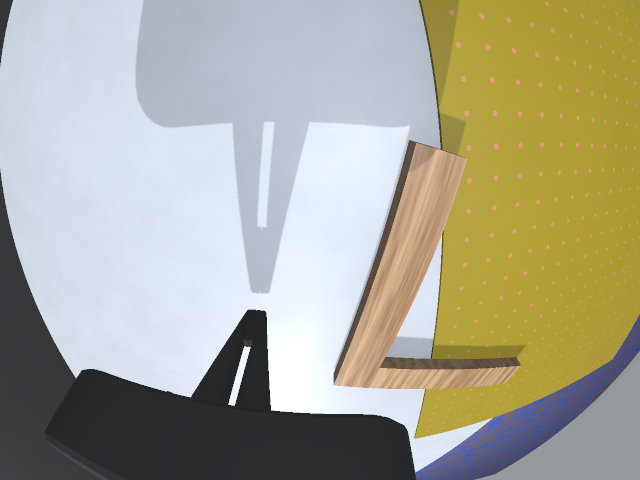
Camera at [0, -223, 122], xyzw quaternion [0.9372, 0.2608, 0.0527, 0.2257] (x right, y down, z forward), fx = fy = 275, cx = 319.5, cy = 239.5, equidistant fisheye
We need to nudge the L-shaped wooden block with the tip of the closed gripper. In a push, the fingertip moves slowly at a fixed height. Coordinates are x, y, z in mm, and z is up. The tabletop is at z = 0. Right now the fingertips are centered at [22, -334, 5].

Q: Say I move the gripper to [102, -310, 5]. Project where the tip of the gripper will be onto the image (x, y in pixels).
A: [393, 337]

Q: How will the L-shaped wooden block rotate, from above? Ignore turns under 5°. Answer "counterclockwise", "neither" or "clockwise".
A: neither
